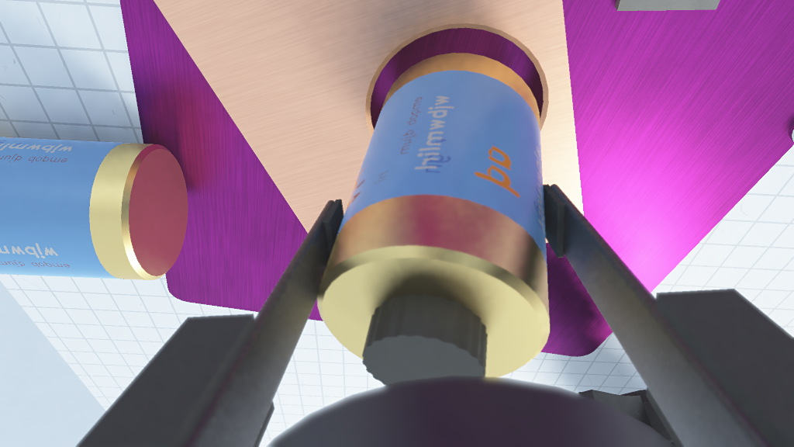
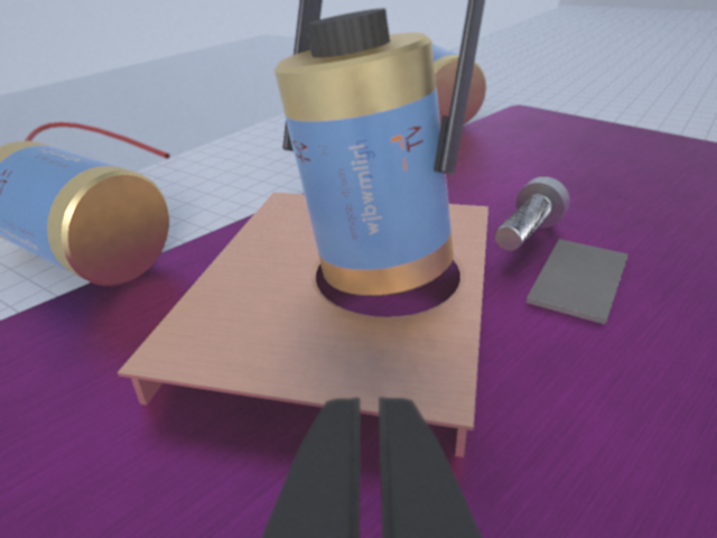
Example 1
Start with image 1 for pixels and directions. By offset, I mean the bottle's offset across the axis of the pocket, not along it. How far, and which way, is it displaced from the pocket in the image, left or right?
0.8 mm right
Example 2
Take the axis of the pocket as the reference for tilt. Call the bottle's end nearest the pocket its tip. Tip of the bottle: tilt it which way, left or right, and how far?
8.9° to the left
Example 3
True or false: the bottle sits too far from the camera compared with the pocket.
True
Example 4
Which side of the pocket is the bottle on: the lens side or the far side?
the far side
